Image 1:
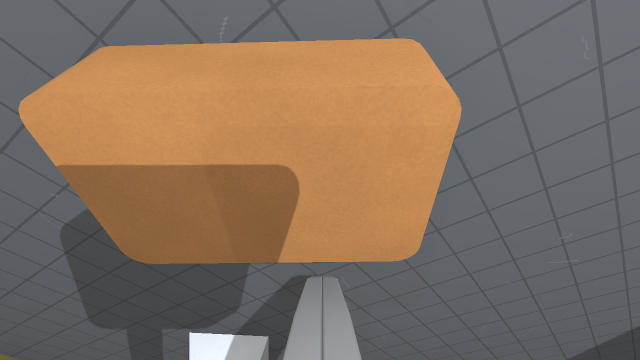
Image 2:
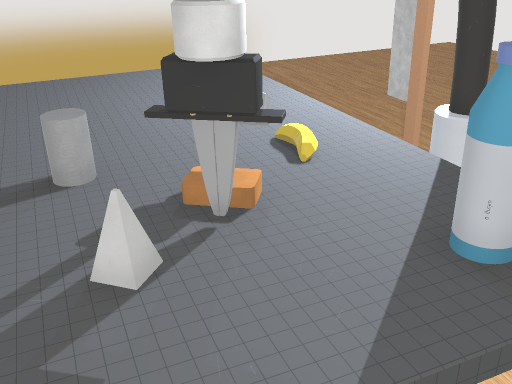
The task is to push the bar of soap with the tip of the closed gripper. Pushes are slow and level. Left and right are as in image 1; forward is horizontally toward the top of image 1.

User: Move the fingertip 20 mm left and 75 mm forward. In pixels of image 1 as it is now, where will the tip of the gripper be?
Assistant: (238, 110)

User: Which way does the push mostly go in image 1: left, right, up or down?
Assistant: up

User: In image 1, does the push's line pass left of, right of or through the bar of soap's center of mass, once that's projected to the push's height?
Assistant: Through it

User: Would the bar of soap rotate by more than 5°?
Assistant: No
